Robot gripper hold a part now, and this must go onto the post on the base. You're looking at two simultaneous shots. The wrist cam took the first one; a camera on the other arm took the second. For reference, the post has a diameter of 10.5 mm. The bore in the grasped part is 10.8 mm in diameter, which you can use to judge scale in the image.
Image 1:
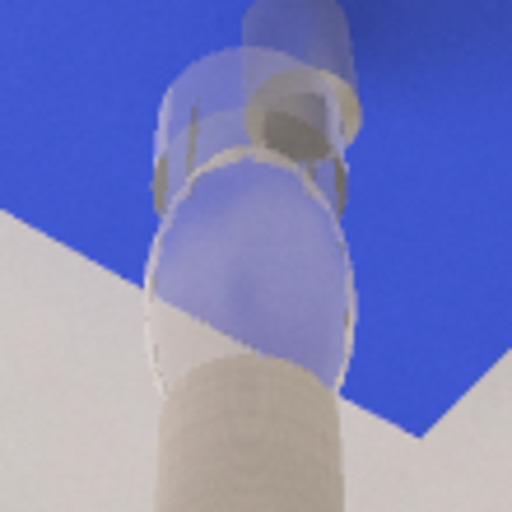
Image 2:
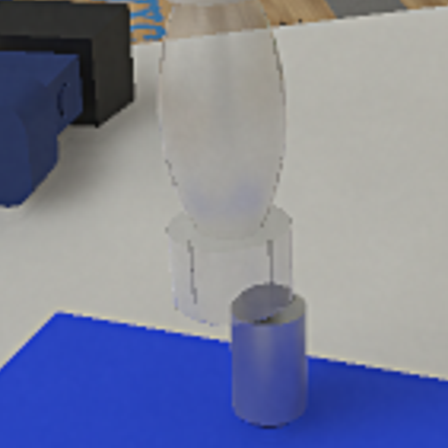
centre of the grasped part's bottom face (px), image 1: [249, 126]
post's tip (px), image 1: [303, 127]
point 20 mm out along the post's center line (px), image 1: [316, 259]
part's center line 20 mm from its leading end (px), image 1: [249, 255]
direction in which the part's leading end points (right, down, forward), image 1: [-0.01, -0.40, 0.92]
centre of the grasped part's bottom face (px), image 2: [233, 297]
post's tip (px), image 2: [268, 296]
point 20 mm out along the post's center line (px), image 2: [266, 156]
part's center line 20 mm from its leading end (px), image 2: [225, 156]
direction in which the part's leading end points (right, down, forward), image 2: [0.07, 0.83, 0.55]
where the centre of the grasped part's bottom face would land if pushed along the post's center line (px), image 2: [233, 299]
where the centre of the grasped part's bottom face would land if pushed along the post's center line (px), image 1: [249, 124]

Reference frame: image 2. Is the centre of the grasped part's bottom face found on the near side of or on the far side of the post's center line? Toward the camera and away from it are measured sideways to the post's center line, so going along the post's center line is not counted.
near side

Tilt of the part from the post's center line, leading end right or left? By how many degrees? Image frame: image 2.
2 deg right

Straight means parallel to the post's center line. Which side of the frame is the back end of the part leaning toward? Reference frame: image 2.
Left

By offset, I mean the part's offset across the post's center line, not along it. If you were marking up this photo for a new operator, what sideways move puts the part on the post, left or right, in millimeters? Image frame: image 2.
Right, 4.8 mm
